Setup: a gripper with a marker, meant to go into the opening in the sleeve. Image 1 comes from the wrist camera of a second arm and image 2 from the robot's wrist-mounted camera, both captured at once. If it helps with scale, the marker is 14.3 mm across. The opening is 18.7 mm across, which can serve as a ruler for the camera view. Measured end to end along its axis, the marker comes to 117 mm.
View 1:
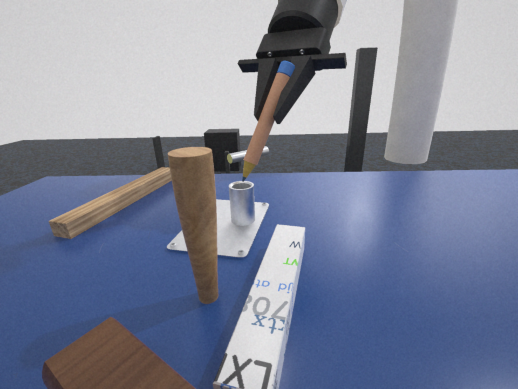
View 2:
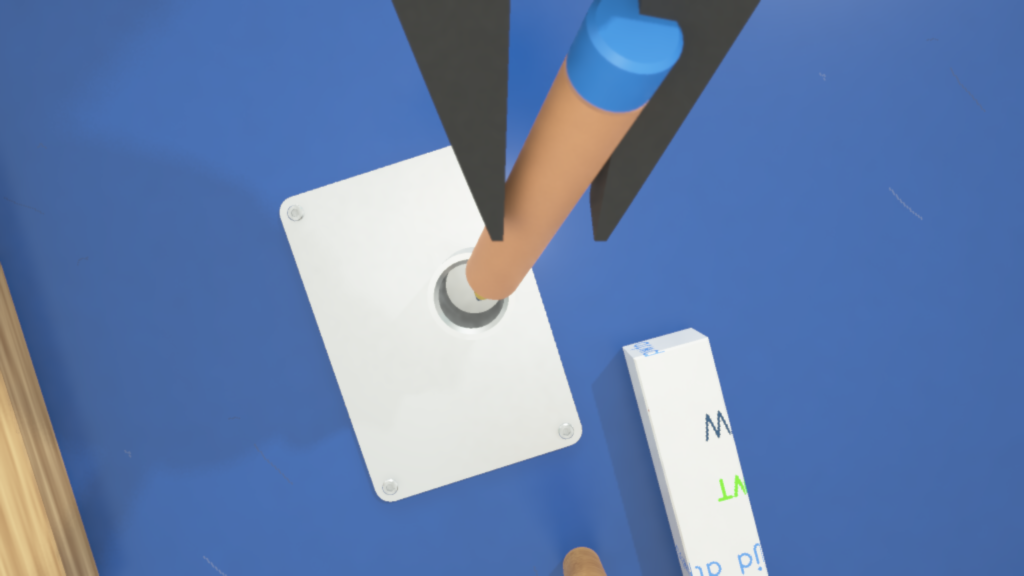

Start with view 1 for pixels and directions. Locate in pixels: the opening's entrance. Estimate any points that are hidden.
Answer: (241, 185)
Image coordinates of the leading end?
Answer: (242, 181)
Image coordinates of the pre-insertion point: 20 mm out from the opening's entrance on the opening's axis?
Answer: (240, 165)
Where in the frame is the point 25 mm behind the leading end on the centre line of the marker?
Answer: (252, 157)
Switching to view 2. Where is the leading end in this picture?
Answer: (478, 298)
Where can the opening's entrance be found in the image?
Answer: (471, 296)
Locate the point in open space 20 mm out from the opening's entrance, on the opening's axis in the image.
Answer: (469, 305)
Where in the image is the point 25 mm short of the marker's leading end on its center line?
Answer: (497, 265)
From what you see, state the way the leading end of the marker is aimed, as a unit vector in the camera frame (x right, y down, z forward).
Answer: [-0.23, 0.34, 0.91]
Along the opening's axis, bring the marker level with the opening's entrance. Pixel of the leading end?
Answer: (478, 296)
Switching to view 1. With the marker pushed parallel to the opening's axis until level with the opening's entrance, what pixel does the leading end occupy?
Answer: (243, 185)
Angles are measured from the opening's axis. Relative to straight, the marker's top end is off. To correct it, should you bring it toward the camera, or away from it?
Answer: toward
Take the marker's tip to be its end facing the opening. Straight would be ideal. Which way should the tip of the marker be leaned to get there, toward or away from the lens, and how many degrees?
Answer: Away from the lens, 15°
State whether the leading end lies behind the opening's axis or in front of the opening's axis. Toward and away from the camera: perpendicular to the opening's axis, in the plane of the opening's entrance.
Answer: In front
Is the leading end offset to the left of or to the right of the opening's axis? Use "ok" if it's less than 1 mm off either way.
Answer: Right
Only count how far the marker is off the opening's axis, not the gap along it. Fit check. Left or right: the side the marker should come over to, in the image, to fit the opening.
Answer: Left
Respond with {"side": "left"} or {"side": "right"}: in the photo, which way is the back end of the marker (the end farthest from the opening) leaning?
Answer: {"side": "right"}
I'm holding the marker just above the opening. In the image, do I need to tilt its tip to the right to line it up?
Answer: Yes
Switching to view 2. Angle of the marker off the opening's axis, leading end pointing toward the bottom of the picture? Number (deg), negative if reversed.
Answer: +25
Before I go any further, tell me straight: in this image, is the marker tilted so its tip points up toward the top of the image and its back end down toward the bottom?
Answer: No
